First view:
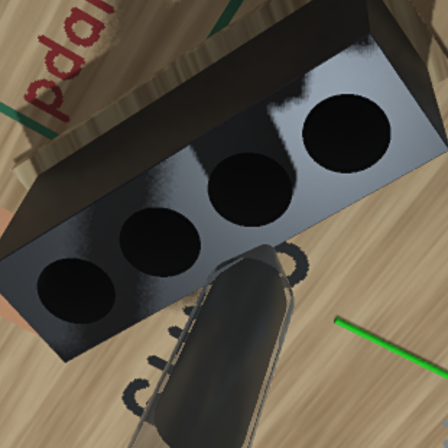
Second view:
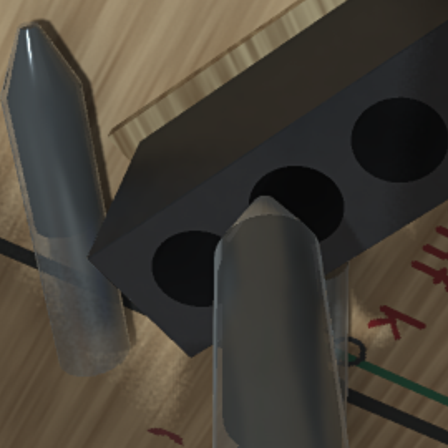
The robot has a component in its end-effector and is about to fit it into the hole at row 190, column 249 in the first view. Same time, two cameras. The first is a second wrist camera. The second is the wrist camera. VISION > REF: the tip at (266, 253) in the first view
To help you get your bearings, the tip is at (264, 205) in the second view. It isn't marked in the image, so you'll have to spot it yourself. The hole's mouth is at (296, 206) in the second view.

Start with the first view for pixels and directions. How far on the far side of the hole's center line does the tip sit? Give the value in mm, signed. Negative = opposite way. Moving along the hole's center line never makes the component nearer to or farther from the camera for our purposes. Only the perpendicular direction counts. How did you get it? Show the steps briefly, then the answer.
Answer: The first view: tip at (266, 253), hole at (249, 190)
The second view: tip at (264, 205), hole at (296, 206)
Let g be the gap along the axis, d the offset away from the first view's camera, and s the offset to the right in the first view
s ≈ 5.7 mm
In the first view it looks 13.9 mm out along the axis: 0.5 g + 0.87 d - 0.02 s = 13.9
In the second view it looks 0.7 mm out along the axis: 0.55 g - 0.83 d + 0.07 s = 0.7
Solving: g = 13.3 mm, d = 8.5 mm
Final answer: +8.5
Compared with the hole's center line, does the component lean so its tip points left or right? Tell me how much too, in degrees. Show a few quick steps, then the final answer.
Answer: Tip at (266, 253)
50 mm back along its center line: (210, 397)
If it were straight, that would be at (250, 405)
The difference has a component of 41.3 px left
At about 5.45 px/mm, that's 41.3 / 5.45 = 7.6 mm
Its tail end leans asin(7.6 / 50) = 9° that way, so its tip points right
Final answer: 9° right
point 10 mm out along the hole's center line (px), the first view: (246, 211)
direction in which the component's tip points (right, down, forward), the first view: [0.22, -0.38, 0.90]
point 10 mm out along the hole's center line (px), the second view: (292, 233)
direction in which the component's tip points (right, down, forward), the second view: [-0.19, -0.42, 0.89]
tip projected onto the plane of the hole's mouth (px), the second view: (271, 171)
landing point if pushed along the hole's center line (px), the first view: (269, 223)
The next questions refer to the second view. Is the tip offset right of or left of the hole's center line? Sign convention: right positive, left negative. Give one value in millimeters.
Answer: -6.6
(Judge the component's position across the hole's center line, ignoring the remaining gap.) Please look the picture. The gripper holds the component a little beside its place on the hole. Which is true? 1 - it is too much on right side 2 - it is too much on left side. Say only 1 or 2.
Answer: 2
